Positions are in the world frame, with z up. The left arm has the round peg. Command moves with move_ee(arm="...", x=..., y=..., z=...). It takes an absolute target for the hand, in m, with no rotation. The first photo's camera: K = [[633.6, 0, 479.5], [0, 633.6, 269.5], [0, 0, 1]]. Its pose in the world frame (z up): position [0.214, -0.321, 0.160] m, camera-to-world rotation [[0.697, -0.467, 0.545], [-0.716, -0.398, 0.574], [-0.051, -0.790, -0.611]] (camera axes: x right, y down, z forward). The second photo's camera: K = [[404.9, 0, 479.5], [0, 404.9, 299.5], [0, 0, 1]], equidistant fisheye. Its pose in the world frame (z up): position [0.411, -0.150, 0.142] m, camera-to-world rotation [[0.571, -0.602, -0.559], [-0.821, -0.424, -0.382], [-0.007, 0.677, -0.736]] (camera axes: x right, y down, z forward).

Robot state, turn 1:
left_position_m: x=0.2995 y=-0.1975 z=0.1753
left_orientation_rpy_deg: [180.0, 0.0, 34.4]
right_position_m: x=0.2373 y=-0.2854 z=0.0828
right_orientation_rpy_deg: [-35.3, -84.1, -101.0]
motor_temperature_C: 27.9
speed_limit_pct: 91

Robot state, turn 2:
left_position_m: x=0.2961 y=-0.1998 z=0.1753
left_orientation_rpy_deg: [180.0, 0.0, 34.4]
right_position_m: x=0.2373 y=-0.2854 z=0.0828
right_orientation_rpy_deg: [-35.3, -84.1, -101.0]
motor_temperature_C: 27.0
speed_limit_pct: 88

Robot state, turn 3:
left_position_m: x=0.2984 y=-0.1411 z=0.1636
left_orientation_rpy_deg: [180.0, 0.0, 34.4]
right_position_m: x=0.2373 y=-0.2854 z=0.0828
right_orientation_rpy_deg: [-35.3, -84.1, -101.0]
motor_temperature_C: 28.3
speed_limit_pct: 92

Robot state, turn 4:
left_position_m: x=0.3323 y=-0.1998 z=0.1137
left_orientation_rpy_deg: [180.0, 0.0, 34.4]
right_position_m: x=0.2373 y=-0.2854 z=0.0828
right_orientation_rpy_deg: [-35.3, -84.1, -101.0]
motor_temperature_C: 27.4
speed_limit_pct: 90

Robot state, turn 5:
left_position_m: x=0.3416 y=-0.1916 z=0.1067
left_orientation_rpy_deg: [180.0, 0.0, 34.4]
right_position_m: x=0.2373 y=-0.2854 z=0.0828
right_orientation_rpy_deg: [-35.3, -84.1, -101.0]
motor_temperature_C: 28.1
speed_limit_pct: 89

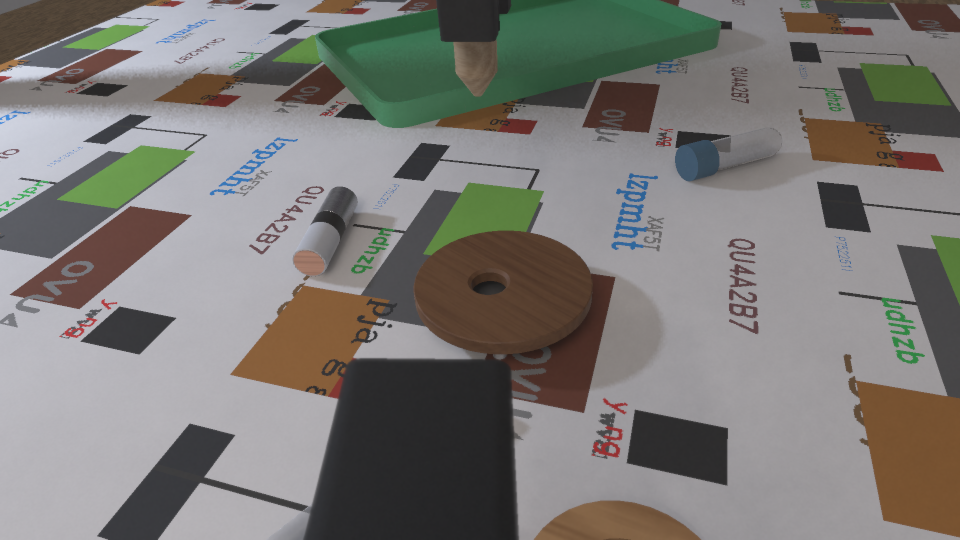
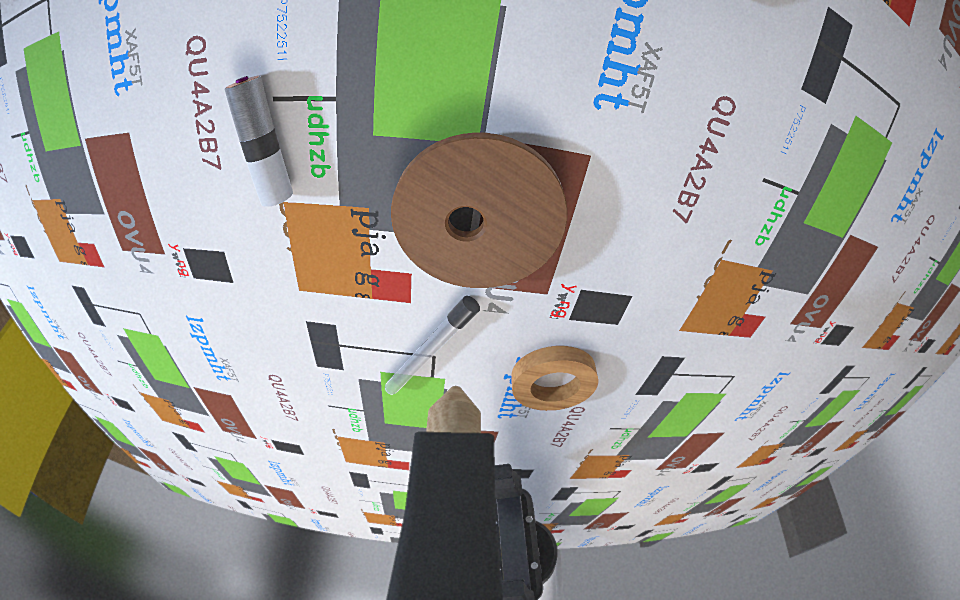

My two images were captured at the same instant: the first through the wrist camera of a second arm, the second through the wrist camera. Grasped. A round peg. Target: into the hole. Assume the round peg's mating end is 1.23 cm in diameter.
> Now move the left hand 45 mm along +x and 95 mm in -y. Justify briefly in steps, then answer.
Now at x=0.3416 y=-0.1916 z=0.1067
Move by x=0.0450 y=-0.0950 z=0.0000
x: 0.3416 + 0.0450 = 0.3866
y: -0.1916 - 0.0950 = -0.2866
z: 0.1067 + 0.0000 = 0.1067
Answer: move_ee(arm="left", x=0.3866, y=-0.2866, z=0.1067)
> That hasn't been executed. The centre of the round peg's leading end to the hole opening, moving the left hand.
move_ee(arm="left", x=0.3424, y=-0.1910, z=0.0343)
